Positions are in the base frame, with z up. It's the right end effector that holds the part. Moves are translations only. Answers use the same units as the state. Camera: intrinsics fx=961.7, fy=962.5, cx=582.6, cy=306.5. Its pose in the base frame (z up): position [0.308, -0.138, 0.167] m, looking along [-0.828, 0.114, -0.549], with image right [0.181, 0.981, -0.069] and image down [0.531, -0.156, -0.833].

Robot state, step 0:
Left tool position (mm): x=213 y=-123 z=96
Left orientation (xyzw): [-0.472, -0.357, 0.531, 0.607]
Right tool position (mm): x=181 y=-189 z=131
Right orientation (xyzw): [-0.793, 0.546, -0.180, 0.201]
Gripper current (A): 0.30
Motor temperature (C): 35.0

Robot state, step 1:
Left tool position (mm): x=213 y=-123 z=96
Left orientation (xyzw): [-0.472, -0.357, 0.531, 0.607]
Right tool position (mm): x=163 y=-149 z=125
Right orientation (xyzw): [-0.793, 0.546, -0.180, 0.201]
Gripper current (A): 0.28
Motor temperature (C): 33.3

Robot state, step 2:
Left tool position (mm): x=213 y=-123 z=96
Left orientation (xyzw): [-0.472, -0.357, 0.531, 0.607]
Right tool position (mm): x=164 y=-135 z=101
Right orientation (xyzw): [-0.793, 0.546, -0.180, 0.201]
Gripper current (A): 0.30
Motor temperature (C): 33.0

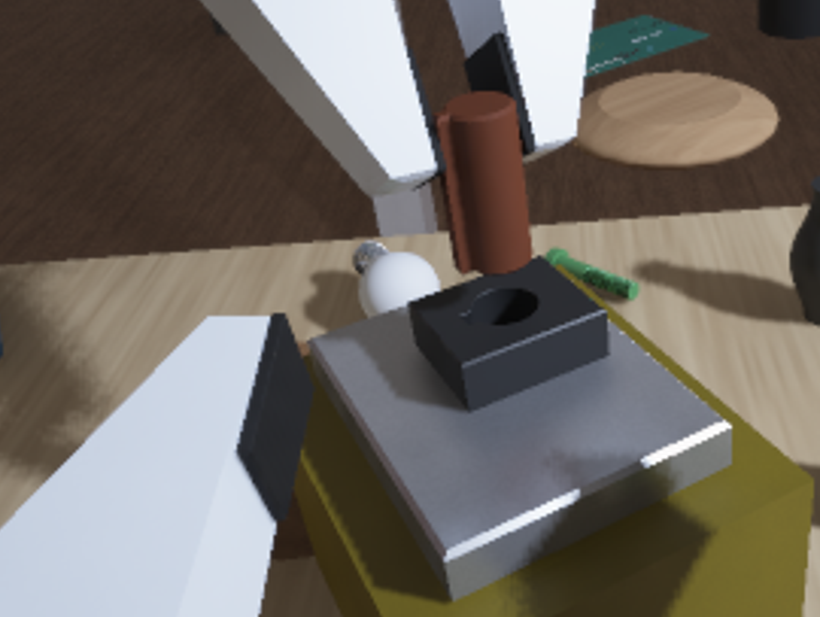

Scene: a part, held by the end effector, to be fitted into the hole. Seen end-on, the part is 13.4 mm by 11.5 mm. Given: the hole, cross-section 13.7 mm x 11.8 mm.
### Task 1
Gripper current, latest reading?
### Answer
0.30 A
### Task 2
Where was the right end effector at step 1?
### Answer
x=163 y=-149 z=125
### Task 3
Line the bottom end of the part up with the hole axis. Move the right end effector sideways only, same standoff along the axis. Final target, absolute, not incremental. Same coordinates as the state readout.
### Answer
x=164 y=-135 z=101
